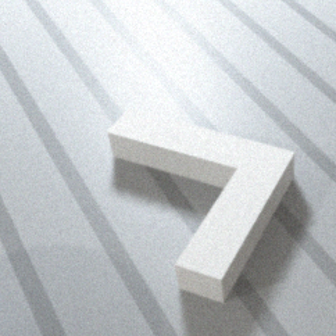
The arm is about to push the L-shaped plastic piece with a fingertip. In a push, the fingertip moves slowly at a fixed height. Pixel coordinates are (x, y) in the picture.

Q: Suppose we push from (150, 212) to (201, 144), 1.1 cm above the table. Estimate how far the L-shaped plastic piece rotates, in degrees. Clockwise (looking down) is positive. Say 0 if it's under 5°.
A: 13

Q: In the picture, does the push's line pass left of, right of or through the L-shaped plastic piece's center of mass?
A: Left of it
